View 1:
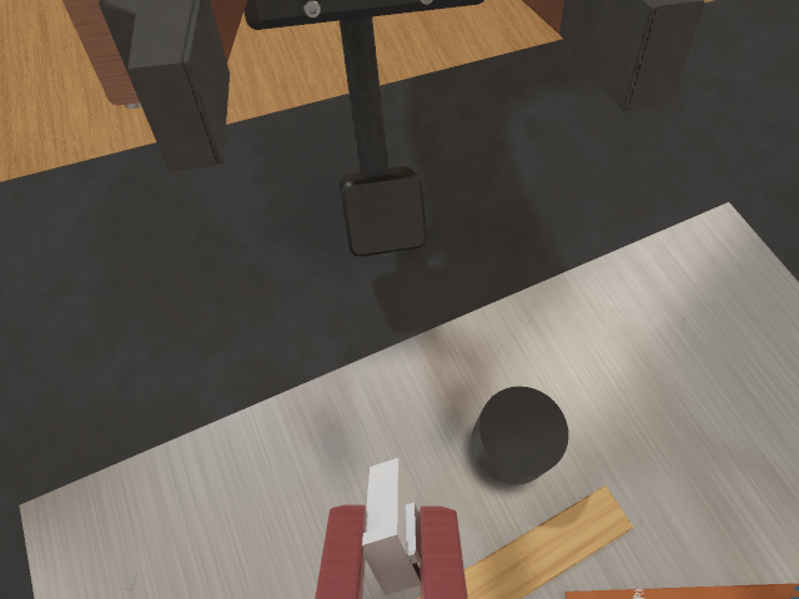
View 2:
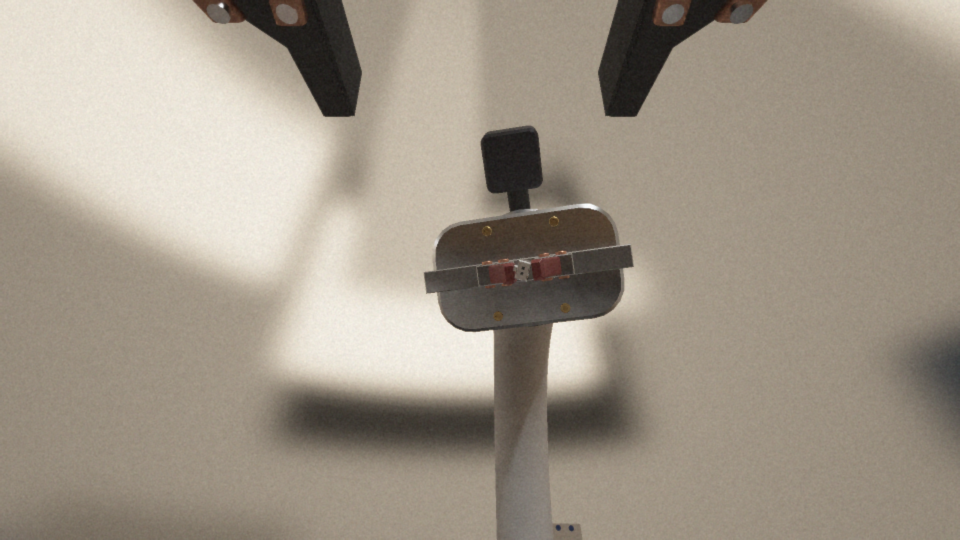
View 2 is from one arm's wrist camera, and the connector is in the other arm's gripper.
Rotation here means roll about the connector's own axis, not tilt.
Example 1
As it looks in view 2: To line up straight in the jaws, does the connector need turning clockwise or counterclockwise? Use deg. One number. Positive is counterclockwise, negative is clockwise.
22
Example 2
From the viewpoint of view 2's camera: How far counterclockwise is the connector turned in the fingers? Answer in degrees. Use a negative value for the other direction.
-22
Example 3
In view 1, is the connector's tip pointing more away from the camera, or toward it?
Away
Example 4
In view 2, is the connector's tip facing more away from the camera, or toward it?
Toward
